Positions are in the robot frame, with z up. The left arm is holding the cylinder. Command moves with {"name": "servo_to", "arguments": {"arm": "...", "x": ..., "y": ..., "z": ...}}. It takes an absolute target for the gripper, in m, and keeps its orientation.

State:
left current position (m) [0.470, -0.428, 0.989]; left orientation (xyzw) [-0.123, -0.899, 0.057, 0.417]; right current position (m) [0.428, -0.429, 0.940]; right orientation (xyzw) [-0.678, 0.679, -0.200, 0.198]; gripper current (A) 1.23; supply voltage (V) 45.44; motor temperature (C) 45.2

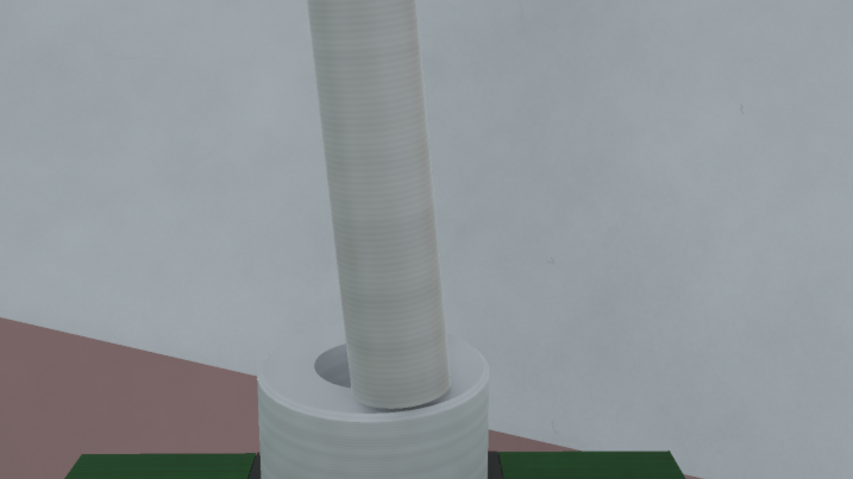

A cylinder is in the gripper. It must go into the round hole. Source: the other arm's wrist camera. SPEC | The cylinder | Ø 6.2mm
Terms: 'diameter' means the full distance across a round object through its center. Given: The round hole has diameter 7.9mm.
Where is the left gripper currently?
[0.470, -0.428, 0.989]
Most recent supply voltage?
45.44 V
